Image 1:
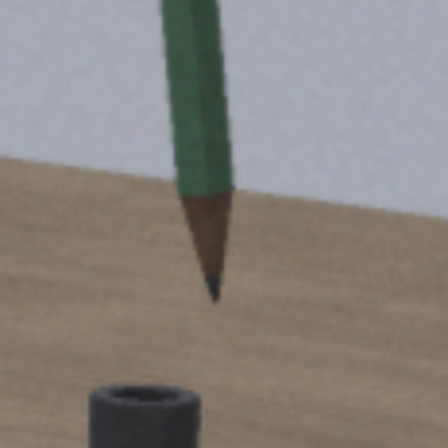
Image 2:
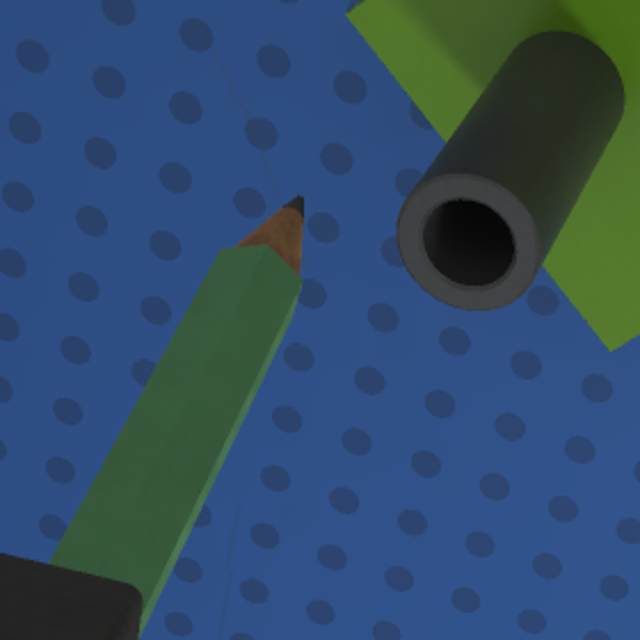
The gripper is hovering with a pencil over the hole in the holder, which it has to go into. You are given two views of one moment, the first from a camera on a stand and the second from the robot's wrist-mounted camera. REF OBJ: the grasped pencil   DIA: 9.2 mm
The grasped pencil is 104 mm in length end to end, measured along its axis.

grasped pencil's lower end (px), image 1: (215, 302)
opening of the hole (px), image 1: (145, 393)
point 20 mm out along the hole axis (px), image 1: (149, 252)
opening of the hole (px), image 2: (467, 244)
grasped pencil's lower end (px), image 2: (299, 199)
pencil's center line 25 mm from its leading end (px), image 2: (231, 332)
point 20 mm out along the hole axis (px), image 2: (417, 324)
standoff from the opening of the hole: 11.1 mm
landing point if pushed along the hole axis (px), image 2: (332, 159)
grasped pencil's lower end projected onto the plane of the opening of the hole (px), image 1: (212, 378)

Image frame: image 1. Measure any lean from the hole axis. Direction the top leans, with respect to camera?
Toward the camera.

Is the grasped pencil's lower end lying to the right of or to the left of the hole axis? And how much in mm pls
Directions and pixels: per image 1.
9.5 mm right

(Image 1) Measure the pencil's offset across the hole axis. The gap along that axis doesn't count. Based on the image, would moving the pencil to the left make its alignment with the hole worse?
No

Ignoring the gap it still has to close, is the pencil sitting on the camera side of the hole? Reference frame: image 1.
No

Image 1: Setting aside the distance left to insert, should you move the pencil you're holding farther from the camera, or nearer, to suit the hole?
Nearer

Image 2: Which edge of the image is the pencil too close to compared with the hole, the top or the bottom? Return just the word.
top

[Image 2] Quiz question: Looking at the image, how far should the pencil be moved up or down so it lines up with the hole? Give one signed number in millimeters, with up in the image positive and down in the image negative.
-8.9 mm

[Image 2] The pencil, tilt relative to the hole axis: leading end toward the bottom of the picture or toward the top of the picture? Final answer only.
up

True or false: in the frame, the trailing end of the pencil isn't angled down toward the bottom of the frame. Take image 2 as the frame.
False

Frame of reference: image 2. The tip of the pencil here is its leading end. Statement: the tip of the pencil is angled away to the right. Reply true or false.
false
